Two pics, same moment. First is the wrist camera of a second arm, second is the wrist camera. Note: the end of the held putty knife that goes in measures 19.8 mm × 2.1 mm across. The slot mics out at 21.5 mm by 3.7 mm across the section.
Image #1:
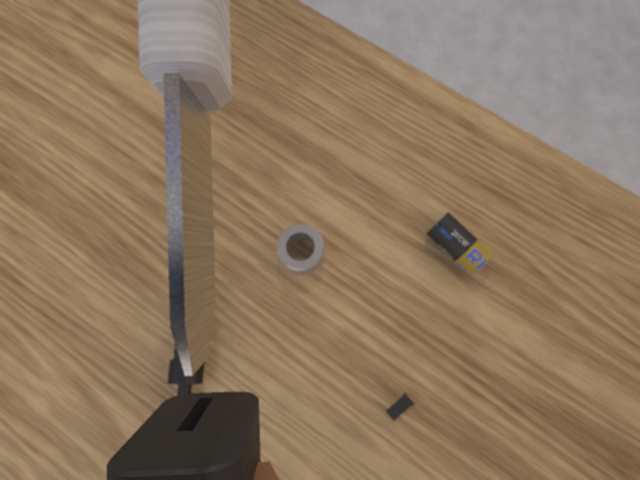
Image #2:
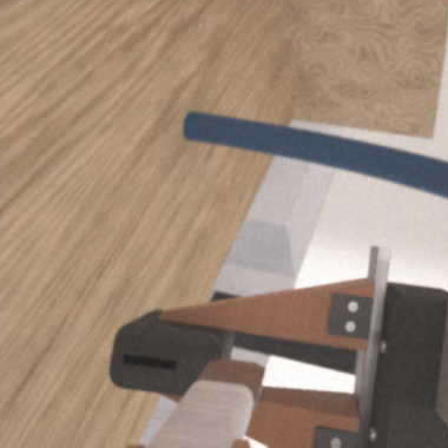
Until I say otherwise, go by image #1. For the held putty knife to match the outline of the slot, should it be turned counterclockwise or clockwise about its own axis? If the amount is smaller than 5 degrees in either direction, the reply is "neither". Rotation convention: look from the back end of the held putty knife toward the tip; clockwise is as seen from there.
neither
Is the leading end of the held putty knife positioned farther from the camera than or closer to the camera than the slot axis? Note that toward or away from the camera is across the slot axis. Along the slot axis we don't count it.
Closer
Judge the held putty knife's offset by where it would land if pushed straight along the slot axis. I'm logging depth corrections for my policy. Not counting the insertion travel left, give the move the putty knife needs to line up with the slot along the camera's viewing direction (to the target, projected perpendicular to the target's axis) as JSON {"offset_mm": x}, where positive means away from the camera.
{"offset_mm": 39.8}
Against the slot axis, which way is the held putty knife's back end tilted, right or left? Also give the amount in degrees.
0 degrees
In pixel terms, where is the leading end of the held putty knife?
(197, 366)
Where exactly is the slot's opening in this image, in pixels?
(196, 412)
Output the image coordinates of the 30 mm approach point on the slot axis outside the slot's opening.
(193, 290)
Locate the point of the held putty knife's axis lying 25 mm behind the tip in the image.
(193, 208)
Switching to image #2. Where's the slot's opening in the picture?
(149, 362)
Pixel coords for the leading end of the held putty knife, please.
(240, 361)
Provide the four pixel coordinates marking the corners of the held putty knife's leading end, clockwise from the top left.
(227, 358), (254, 362), (254, 365), (226, 361)
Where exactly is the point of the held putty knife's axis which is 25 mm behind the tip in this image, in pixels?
(230, 382)
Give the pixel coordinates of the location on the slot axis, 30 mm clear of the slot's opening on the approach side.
(122, 385)
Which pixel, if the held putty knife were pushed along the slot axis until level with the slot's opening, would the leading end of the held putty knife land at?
(247, 348)
